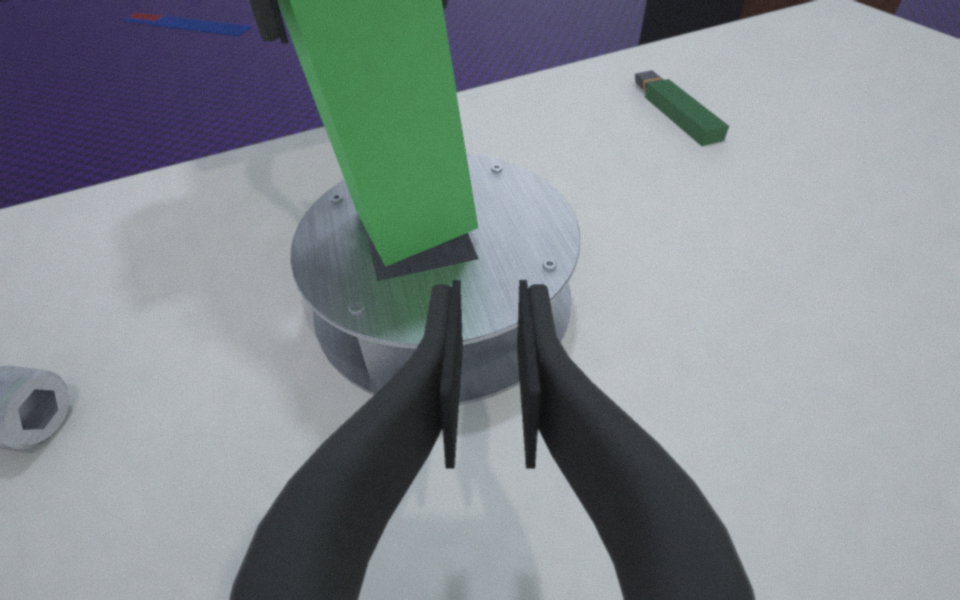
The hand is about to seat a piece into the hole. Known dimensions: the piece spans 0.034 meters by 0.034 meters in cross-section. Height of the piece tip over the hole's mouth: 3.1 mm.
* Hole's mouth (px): (418, 237)

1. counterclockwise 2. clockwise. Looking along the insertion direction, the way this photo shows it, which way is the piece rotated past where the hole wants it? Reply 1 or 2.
1

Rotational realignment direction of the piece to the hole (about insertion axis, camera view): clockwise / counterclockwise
clockwise
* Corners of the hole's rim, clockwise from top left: (362, 217), (454, 199), (479, 259), (377, 281)
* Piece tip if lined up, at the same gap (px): (417, 230)
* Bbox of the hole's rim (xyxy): [362, 199, 479, 281]
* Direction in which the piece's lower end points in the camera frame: [0.12, 0.65, 0.75]

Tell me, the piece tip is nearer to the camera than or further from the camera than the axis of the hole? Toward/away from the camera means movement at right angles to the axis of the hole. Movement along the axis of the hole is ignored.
Further

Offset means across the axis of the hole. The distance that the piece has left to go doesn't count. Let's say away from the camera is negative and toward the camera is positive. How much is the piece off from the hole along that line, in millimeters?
-6.5 mm
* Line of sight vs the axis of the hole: 50 degrees

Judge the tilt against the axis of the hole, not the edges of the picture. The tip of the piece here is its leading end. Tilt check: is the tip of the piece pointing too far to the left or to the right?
right

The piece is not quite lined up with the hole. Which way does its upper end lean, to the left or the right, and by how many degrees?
To the left, 6°

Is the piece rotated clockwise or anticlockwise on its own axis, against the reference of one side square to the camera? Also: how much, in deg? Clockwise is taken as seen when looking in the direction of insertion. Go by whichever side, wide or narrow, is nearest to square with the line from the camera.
11 degrees anticlockwise
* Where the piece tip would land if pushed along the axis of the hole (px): (416, 225)
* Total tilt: 6 degrees
